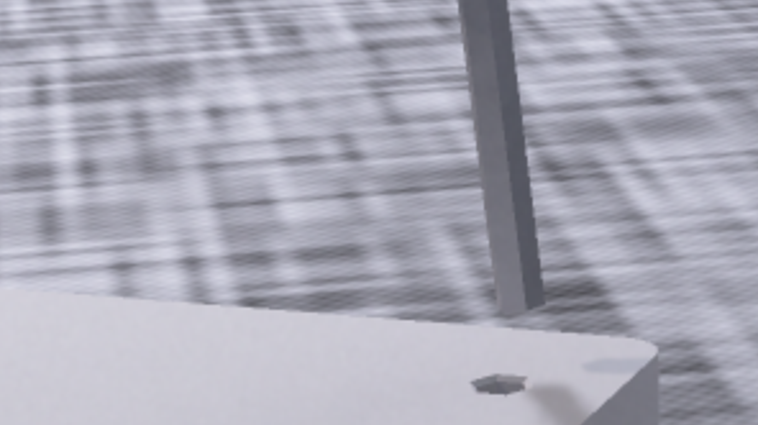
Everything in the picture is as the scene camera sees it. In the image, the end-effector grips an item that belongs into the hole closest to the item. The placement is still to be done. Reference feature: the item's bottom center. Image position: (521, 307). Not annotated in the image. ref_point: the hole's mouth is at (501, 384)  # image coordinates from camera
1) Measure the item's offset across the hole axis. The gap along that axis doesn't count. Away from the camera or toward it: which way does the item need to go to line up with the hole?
toward
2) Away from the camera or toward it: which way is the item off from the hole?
away
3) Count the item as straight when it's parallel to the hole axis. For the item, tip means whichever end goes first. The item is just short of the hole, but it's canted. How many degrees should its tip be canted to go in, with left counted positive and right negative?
+5°
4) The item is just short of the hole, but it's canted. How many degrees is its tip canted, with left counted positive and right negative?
-5°
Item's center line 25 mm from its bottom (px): (486, 30)
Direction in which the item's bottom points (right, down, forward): [0.12, 0.92, 0.37]
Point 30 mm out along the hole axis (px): (486, 47)
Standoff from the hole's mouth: 6 mm
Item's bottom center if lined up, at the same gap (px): (498, 324)
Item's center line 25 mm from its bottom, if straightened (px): (510, 29)
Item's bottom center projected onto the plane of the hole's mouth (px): (523, 367)
